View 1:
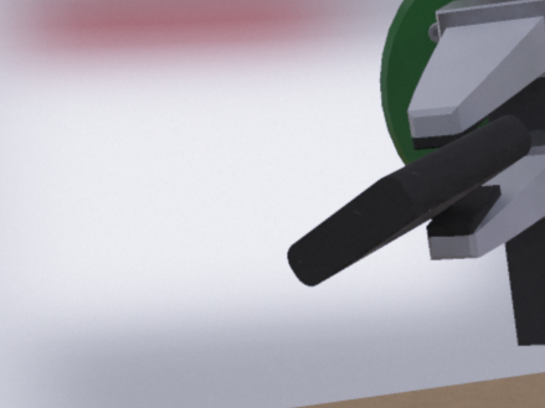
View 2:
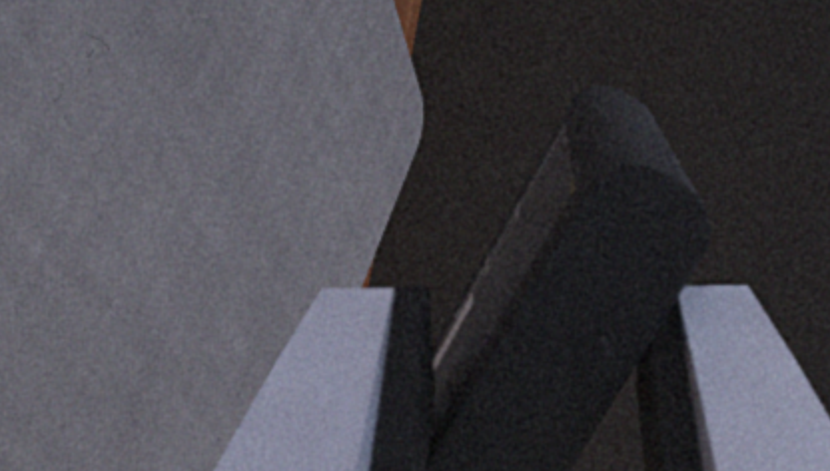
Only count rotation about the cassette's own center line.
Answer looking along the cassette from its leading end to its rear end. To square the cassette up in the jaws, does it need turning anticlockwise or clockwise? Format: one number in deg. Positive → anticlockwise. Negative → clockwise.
-29.8
